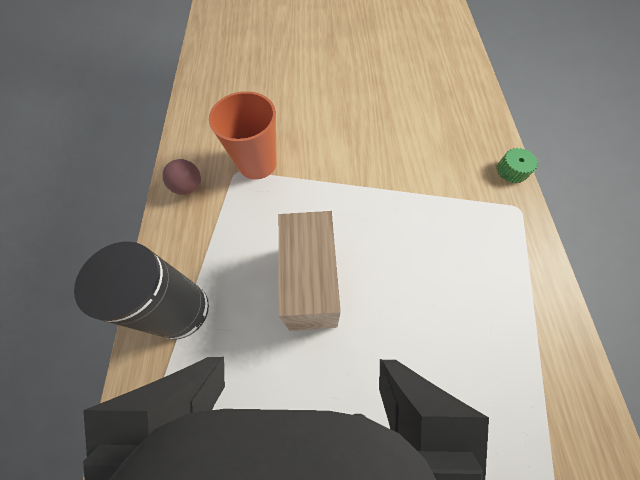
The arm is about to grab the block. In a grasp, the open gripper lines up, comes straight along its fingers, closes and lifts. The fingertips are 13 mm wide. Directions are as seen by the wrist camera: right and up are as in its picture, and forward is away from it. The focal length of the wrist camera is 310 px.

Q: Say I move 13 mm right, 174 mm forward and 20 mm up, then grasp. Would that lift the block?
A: No

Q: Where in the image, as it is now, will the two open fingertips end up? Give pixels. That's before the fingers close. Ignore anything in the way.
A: (293, 274) and (358, 275)

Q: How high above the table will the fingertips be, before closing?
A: 73 mm

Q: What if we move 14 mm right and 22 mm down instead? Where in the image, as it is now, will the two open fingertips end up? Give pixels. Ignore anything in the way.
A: (258, 426) and (413, 429)

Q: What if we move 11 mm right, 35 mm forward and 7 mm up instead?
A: (266, 329) and (388, 330)

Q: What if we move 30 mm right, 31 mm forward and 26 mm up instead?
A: (302, 294) and (427, 295)

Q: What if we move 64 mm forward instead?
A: (256, 327) and (359, 328)

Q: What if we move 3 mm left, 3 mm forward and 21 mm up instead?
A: (219, 318) and (370, 320)

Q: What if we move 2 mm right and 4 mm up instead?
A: (230, 362) and (384, 364)

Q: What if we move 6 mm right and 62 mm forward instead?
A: (266, 328) and (369, 329)
